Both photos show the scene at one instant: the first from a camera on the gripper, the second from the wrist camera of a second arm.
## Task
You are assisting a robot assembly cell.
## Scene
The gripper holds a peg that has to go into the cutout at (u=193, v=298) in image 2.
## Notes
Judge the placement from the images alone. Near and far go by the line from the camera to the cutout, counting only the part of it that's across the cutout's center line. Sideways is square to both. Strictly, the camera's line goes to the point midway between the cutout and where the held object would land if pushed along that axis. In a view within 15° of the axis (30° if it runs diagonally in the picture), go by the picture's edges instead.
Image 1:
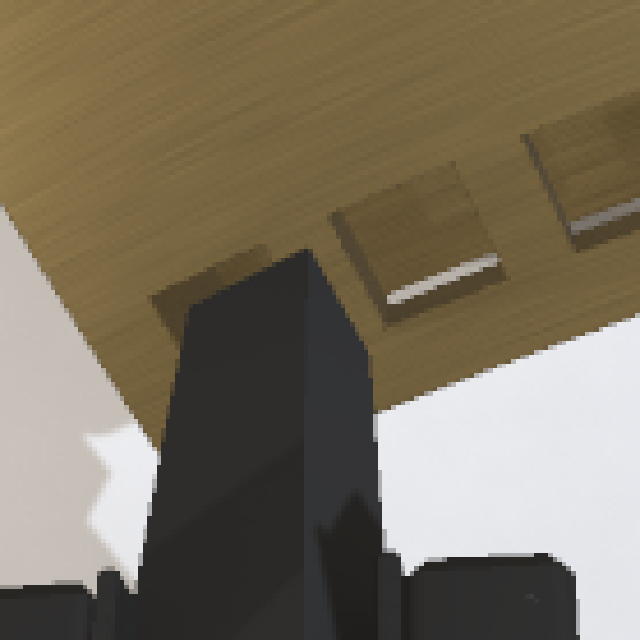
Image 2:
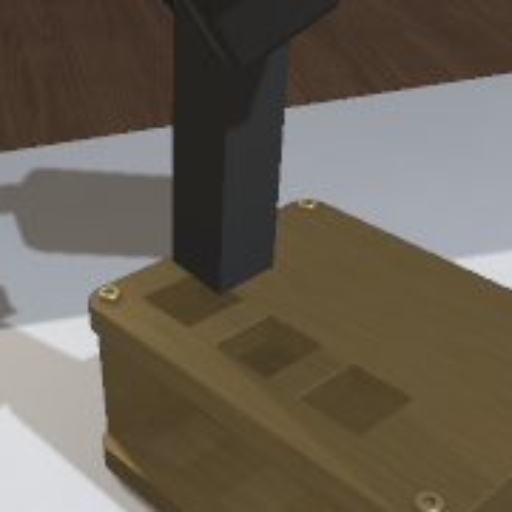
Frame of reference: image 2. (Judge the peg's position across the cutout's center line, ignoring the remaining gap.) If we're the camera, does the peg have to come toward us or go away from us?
away from us
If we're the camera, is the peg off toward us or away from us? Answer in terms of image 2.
toward us
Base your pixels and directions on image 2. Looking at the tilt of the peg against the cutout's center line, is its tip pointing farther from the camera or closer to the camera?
Farther
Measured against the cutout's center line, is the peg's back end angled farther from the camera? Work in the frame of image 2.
No
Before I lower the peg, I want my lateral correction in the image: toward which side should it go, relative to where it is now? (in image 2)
The left.
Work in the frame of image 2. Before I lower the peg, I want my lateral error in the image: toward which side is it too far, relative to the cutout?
The right.
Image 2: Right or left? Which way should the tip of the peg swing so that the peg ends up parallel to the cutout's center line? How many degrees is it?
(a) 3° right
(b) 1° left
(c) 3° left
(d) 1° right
a
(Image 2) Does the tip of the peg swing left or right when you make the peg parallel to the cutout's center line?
Right
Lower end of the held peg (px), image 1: (280, 330)
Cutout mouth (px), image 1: (235, 325)
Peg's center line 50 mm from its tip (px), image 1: (267, 565)
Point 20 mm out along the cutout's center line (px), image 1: (205, 399)
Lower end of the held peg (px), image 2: (222, 264)
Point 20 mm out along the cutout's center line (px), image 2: (189, 221)
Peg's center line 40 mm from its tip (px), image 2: (229, 101)
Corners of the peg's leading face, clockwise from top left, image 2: (172, 261), (225, 234), (273, 266), (219, 295)
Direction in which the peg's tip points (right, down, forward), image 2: [-0.08, 0.82, 0.57]
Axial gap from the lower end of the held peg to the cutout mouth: 12 mm
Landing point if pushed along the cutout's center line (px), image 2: (224, 311)
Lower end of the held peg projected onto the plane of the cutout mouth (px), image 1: (295, 288)
